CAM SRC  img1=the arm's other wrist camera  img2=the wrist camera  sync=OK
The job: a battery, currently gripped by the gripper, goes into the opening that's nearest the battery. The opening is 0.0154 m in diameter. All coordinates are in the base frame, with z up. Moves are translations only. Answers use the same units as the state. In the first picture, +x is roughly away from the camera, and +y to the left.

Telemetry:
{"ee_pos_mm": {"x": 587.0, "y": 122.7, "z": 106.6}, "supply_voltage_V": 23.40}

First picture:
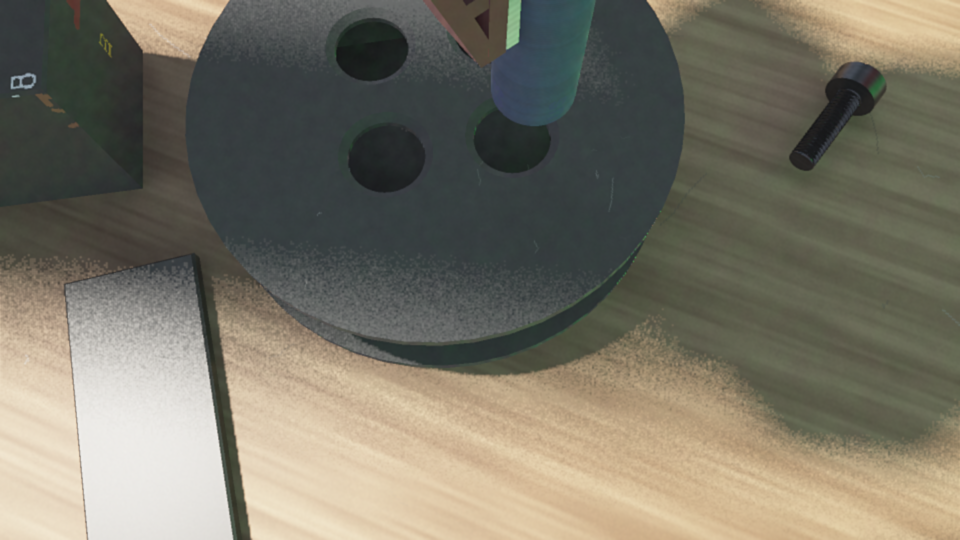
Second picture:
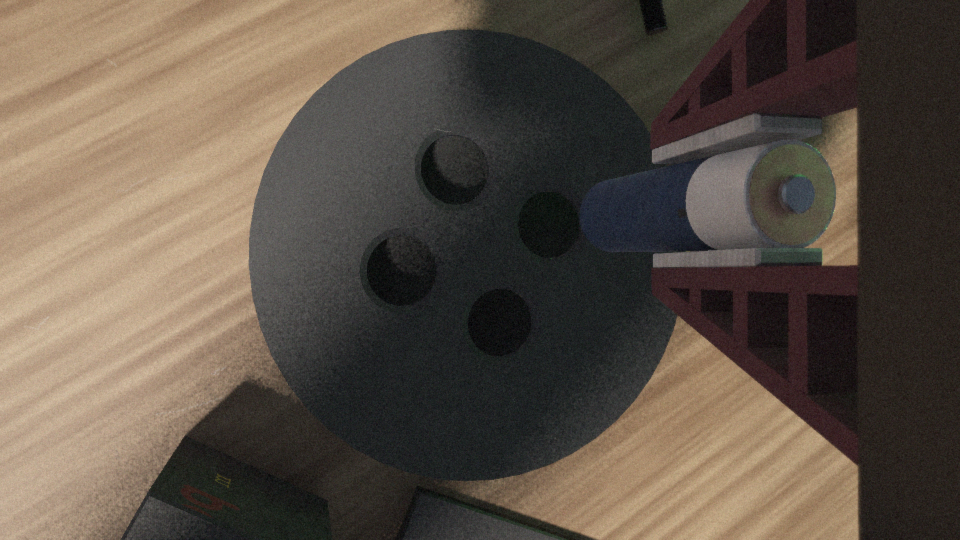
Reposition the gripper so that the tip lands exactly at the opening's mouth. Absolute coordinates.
{"x": 590.1, "y": 125.6, "z": 84.7}
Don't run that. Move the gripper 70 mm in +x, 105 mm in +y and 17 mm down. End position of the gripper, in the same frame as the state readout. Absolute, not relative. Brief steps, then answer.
Now at {"x": 587.0, "y": 122.7, "z": 106.6}
Move by {"x": 70.0, "y": 105.0, "z": -17.0}
x: 587.0 + 70.0 = 657.0
y: 122.7 + 105.0 = 227.7
z: 106.6 - 17.0 = 89.6
=> {"x": 657.0, "y": 227.7, "z": 89.6}
